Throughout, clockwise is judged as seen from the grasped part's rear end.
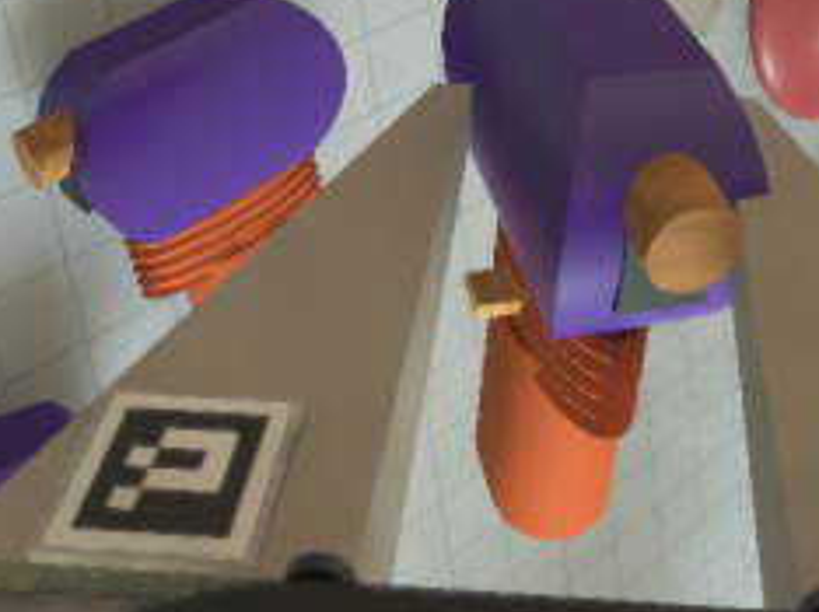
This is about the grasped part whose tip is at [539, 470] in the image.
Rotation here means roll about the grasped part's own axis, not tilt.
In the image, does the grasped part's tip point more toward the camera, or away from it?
away
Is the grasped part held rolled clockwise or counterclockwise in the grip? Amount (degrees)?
counterclockwise, 21 degrees
